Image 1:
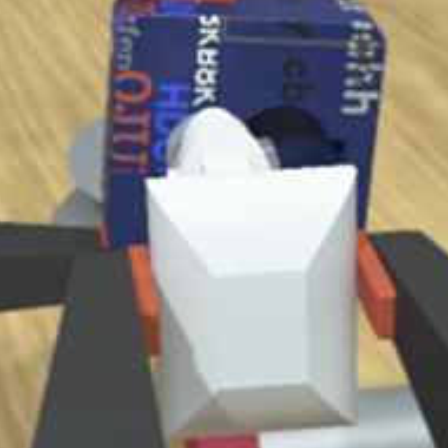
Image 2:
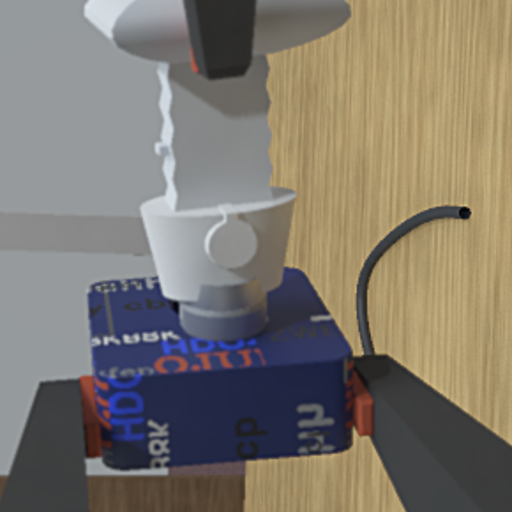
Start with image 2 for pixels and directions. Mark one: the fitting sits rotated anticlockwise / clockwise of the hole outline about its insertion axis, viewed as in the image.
anticlockwise
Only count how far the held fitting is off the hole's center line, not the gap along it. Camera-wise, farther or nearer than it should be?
Nearer
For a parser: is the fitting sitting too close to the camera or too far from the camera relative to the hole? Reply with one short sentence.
It is too close to the camera.
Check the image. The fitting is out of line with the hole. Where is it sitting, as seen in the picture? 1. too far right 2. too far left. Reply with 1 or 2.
1
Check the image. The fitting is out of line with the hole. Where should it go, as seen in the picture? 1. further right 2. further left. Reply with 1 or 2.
2
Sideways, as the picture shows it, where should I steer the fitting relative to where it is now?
Further left
